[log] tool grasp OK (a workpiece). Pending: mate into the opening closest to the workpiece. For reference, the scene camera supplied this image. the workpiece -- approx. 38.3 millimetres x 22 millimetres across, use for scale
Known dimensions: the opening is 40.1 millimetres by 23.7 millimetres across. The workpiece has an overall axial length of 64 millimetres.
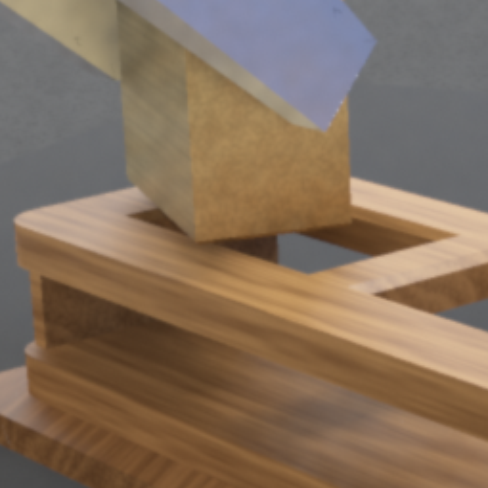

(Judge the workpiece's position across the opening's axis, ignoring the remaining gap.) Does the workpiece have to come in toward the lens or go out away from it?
in
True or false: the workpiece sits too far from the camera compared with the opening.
True
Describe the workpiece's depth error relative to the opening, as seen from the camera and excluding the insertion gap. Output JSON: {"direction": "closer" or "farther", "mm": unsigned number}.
{"direction": "farther", "mm": 7}
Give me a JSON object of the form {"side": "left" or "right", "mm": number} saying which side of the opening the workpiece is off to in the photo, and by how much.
{"side": "left", "mm": 7}
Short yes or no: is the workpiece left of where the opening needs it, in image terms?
Yes
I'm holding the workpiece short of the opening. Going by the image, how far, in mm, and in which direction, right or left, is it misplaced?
7 mm, left
